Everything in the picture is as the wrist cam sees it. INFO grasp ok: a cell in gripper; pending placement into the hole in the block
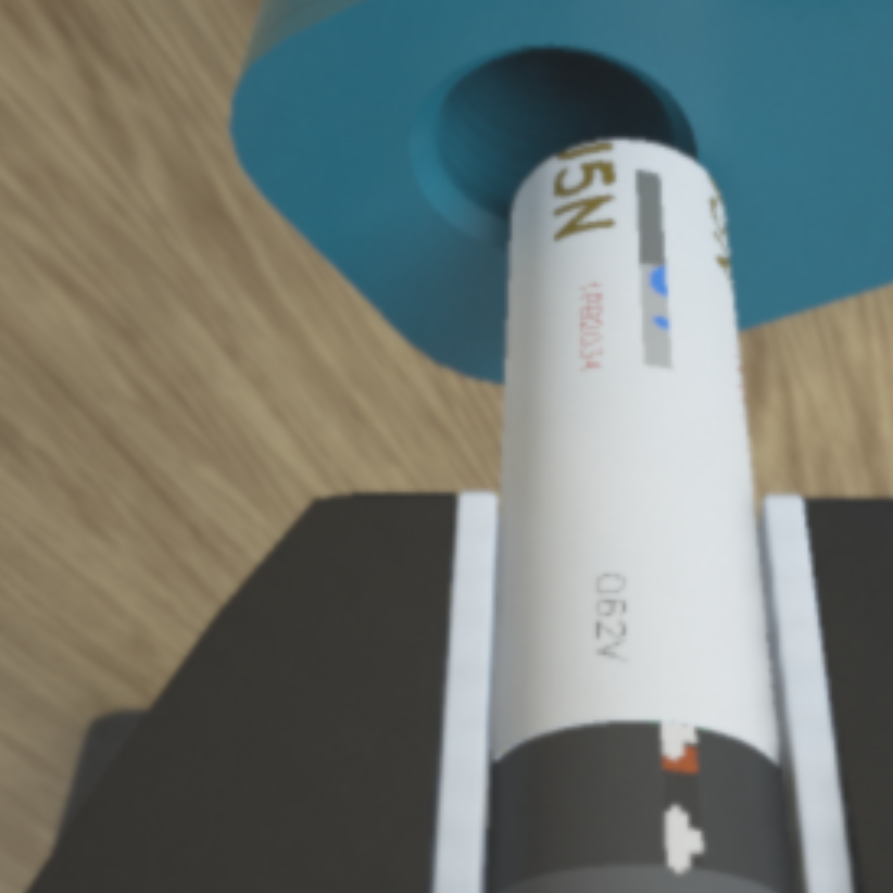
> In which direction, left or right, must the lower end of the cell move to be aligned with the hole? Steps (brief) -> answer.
Tip at x=617, y=216, hole at x=552, y=160
Gap along the axis ≈ 0.9 mm
Pushed straight in, it lands at x=617, y=207
Its miss has a component of 67.6 px right
Scale that way ≈ 14.88 px/mm
Offset = 67.6 / 14.88 = 4.5 mm
=> left
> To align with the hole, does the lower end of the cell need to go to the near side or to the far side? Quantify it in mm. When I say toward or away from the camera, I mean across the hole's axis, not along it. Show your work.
Tip at x=617, y=216, hole at x=552, y=160
Gap along the axis ≈ 0.9 mm
Pushed straight in, it lands at x=617, y=207
Its miss has a component of 43.6 px to the far side
Scale that way ≈ 10.78 px/mm
Offset = 43.6 / 10.78 = 4.0 mm
=> near side, 4.0 mm
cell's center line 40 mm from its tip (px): x=634, y=791
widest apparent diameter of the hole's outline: 243 px
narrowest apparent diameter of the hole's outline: 179 px
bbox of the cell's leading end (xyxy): [512, 137, 722, 287]
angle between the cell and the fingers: 0°
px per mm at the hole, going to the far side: 11.1
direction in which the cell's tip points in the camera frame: [0.03, -0.75, 0.66]
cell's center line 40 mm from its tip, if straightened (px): x=597, y=795
